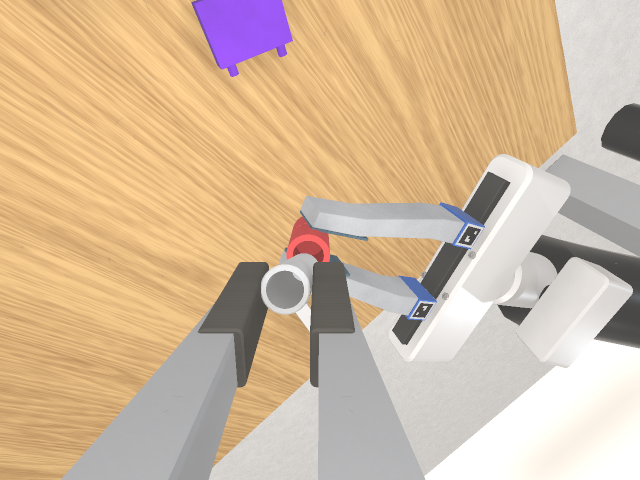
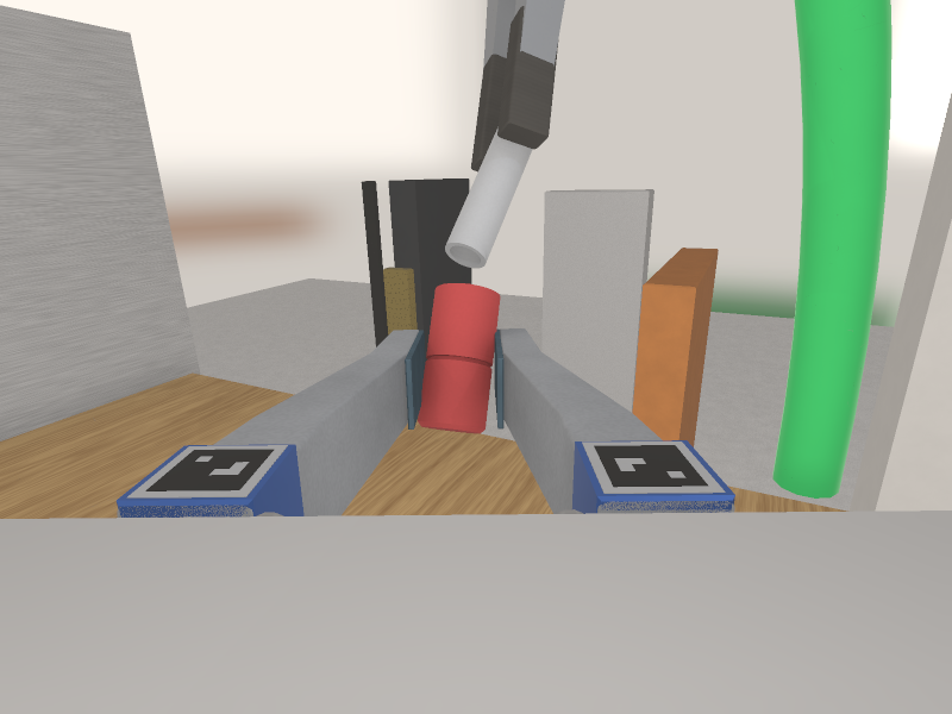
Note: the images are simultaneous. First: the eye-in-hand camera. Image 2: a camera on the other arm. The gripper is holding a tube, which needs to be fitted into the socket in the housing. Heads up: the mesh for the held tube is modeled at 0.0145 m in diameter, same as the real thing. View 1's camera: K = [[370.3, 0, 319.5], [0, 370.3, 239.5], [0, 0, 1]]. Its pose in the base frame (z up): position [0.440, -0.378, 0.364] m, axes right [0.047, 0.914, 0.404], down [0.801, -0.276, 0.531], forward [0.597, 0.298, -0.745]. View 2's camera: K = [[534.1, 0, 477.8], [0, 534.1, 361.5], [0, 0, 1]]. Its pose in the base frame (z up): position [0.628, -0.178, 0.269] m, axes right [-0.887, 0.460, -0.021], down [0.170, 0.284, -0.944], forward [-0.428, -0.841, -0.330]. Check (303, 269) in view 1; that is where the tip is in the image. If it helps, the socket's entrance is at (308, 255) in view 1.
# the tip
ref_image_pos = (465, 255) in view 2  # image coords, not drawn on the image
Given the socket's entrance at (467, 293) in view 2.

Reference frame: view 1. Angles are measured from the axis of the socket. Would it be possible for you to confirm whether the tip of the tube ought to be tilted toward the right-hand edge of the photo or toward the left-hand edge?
It ought to be tilted toward the left-hand edge.
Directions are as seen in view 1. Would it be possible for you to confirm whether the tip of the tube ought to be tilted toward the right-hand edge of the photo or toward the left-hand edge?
It ought to be tilted toward the left-hand edge.
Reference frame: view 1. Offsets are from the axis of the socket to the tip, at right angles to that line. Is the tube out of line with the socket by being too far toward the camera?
No
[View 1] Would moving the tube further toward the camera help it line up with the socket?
Yes
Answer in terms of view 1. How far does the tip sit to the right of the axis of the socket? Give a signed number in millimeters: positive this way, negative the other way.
-1
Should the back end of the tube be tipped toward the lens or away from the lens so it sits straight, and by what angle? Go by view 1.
Away from the lens, 16°
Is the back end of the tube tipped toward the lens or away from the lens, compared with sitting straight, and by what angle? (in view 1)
Toward the lens, 16°
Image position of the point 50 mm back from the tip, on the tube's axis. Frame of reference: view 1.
(290, 284)
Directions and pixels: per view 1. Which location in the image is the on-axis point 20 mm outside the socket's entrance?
(306, 270)
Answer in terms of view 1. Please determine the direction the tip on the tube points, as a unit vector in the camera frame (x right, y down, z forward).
[0.04, -0.02, 1.00]
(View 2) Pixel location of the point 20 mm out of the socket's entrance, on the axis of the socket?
(475, 235)
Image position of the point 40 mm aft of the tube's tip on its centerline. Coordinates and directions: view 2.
(505, 161)
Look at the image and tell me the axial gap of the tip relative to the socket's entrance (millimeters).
13 mm
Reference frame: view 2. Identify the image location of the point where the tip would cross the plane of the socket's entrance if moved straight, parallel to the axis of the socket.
(460, 293)
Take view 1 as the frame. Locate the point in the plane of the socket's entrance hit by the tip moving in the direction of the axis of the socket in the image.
(304, 259)
